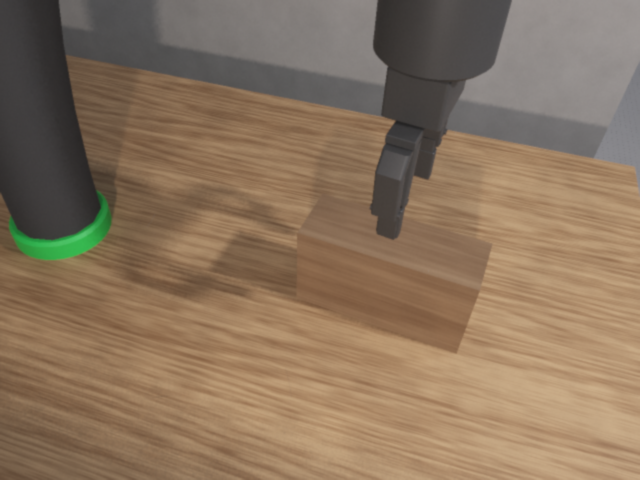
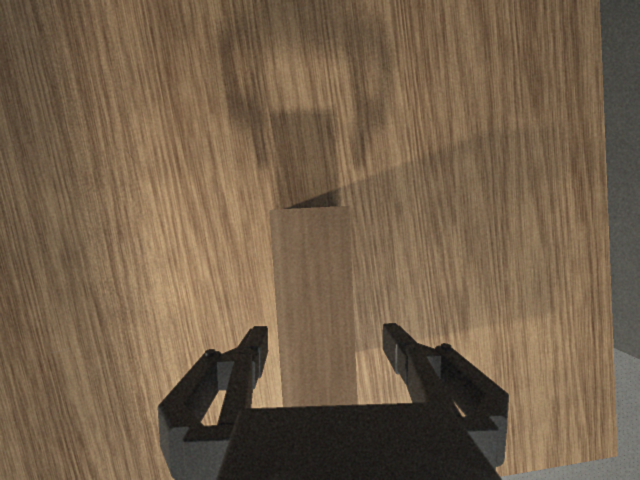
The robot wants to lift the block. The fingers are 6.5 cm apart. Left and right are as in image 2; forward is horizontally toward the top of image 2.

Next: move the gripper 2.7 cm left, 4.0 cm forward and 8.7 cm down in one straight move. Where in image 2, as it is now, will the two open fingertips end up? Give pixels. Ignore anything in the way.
(248, 249) and (325, 248)

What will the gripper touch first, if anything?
The block

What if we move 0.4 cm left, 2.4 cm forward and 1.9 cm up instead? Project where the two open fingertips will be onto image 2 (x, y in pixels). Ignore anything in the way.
(254, 309) and (386, 306)

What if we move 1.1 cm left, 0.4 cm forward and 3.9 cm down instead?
(258, 309) and (352, 308)
